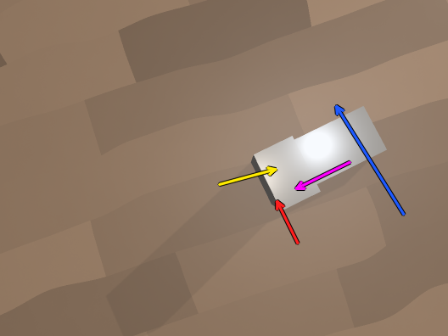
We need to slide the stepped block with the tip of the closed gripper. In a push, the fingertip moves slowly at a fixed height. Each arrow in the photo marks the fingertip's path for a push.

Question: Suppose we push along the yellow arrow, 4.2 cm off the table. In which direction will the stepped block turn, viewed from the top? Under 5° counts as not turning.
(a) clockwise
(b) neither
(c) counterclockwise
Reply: b
